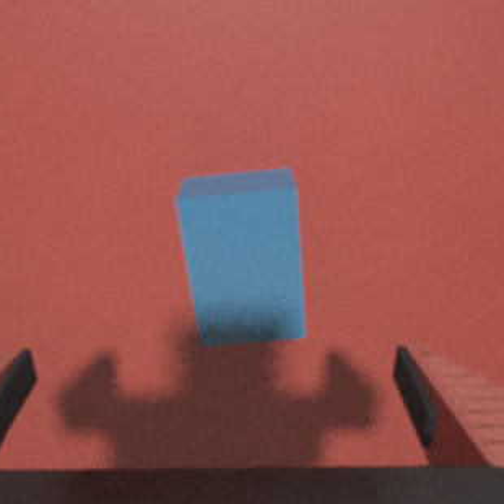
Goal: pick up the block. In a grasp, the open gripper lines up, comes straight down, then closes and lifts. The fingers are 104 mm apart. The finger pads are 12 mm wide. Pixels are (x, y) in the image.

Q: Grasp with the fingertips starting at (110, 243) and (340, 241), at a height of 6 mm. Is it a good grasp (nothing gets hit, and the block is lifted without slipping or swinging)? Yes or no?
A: Yes
